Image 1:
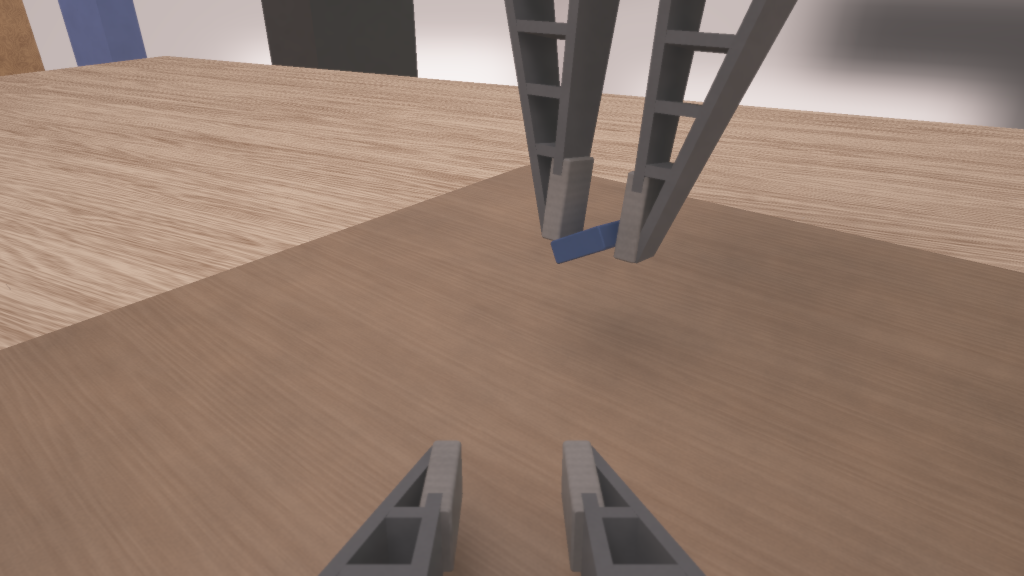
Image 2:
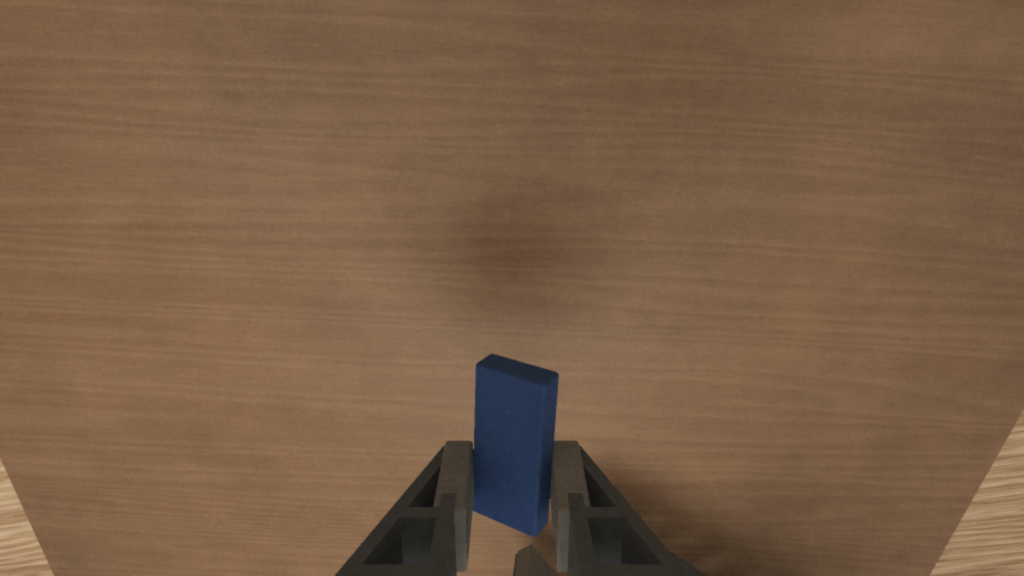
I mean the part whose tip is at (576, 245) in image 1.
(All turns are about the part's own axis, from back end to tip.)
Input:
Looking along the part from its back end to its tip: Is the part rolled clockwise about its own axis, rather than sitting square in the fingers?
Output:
yes

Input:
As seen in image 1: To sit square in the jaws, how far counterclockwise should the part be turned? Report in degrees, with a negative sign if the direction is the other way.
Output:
-30

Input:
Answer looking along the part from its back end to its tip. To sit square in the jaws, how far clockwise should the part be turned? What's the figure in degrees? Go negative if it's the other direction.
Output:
-30

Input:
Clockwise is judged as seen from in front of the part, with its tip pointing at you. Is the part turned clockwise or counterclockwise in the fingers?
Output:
counterclockwise
